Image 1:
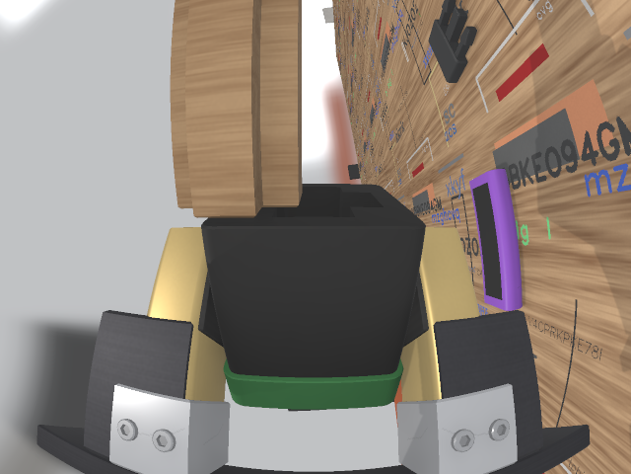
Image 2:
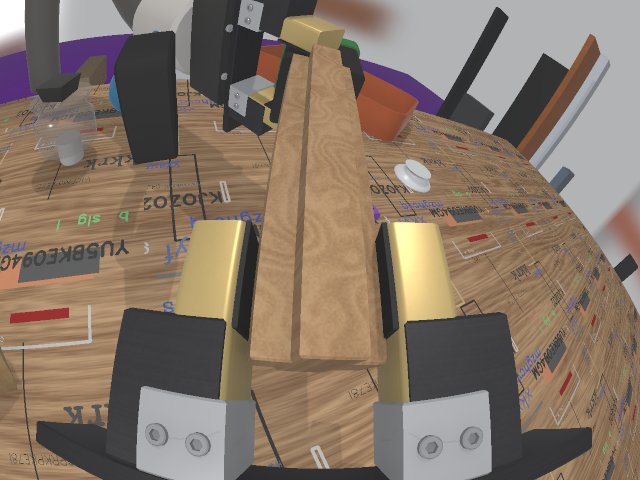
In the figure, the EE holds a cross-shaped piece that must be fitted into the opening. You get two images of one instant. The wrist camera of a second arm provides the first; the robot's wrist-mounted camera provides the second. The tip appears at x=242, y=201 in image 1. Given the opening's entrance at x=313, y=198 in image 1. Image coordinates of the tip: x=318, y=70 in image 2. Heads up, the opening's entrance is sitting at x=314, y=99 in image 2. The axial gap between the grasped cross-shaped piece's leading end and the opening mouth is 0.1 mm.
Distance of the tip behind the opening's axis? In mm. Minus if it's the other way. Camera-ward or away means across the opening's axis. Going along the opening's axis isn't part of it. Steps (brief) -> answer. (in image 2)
Image 2: tip at x=318, y=70, opening at x=314, y=99
Image 1: tip at x=242, y=201, opening at x=313, y=198
Let g be the gap along the axis, d the offset away from image 2's camera, and s the offset to the right in image 2
s ≈ 1.5 mm
In image 2 it looks -14.2 mm out along the axis: 0.51 g + 0.86 d - 0.01 s = -14.2
In image 1 it looks -0.4 mm out along the axis: 0.97 g + 0.05 d + 0.22 s = -0.4
Solving: g = 0.1 mm, d = -16.6 mm
Final answer: -16.6
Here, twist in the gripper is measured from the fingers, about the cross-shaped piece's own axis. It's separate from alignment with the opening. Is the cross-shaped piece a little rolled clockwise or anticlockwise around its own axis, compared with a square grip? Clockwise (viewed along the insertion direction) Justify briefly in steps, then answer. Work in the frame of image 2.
Across its tip, its midline runs from x=291, y=64 to x=344, y=78
Square in the fingers, that would run from x=290, y=71 to x=345, y=71
So it's rolled about 16° clockwise
Final answer: clockwise
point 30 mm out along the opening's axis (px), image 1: x=313, y=69
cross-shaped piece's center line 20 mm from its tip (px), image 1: x=238, y=113
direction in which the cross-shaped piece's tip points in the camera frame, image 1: [0.00, 0.94, 0.35]
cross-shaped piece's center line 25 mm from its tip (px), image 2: x=317, y=95
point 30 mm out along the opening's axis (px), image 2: x=313, y=133
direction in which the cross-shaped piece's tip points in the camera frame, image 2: [0.01, -0.85, 0.53]
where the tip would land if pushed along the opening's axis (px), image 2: x=318, y=70
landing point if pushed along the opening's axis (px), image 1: x=242, y=201
